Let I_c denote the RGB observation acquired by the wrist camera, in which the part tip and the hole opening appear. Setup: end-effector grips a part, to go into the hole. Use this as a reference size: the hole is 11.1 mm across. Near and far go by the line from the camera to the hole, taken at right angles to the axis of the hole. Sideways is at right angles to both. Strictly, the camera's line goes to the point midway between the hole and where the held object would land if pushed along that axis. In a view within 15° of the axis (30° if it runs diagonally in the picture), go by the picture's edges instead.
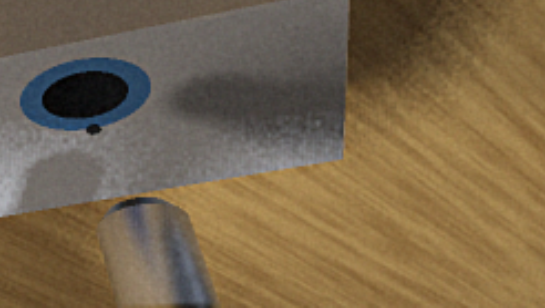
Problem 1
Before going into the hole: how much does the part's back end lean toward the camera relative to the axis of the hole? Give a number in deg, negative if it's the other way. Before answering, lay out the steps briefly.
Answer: Tip at x=138, y=212
10 mm back along its center line: x=167, y=303
If it were straight, that would be at x=167, y=303
The difference has a component of 0.1 px away from the camera
At about 3.9 px/mm, that's 0.1 / 3.9 = 0.0 mm
Its back end leans asin(0.0 / 10) = 0° that way
Answer: 0
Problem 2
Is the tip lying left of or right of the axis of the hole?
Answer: Right
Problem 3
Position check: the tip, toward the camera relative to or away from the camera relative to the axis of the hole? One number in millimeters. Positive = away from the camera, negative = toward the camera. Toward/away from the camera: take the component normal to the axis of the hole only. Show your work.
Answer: Tip at x=138, y=212, hole at x=84, y=95
Gap along the axis ≈ 17.6 mm
Pushed straight in, it lands at x=95, y=78
Its miss has a component of 14.6 px toward the camera
Scale that way ≈ 4.28 px/mm
Offset = 14.6 / 4.28 = 3.4 mm
Answer: -3.4
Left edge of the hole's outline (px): x=42, y=104
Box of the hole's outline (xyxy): [41, 70, 128, 118]
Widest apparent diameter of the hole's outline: 87 px
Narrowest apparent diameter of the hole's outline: 46 px
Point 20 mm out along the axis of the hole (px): x=131, y=249
